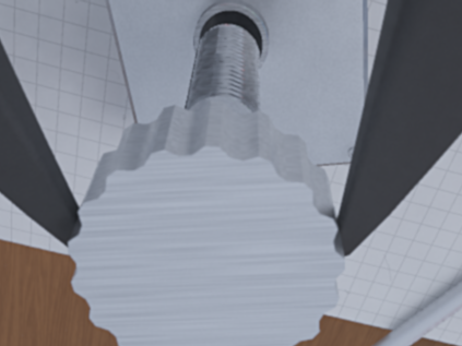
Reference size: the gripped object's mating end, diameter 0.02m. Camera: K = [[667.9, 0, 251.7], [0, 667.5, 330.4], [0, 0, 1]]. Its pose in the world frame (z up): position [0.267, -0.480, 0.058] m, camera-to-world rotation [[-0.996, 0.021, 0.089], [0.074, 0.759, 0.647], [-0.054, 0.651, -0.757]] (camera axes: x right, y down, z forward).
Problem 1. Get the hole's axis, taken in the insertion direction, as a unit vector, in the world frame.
[0.00, 0.00, -1.00]
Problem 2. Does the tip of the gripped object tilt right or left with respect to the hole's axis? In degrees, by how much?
2.6 degrees left
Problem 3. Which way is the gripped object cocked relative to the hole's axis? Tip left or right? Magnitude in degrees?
2.6 degrees left
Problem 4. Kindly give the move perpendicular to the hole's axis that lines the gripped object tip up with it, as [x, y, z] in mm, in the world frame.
[0.0, 0.0, 0.0]
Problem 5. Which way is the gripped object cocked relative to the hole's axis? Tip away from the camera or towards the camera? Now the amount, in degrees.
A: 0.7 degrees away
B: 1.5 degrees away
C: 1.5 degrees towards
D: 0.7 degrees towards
B
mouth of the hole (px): (230, 44)
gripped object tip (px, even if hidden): (227, 56)
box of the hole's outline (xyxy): [198, 10, 262, 76]
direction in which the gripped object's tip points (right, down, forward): [0.00, -0.64, 0.77]
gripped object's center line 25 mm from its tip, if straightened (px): (220, 86)
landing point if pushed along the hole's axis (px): (230, 44)
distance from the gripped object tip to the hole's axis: 0.0 mm
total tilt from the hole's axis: 3.0 degrees
